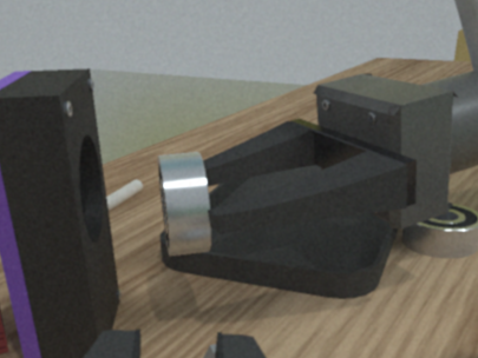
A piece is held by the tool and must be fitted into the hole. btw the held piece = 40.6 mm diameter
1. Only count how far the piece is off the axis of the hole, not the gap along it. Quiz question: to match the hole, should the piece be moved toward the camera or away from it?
Toward it
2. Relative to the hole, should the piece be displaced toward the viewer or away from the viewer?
Toward the viewer
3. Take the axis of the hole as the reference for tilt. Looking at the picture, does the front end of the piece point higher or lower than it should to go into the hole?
lower
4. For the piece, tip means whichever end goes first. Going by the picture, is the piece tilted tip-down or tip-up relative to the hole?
tip-down
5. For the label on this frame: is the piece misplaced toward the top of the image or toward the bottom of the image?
Bottom
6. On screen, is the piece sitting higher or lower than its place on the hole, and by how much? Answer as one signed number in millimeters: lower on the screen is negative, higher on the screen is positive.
-7.8 mm
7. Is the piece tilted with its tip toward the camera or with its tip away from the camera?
It's tilted 8° with its tip toward the camera.
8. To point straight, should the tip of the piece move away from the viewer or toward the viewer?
away
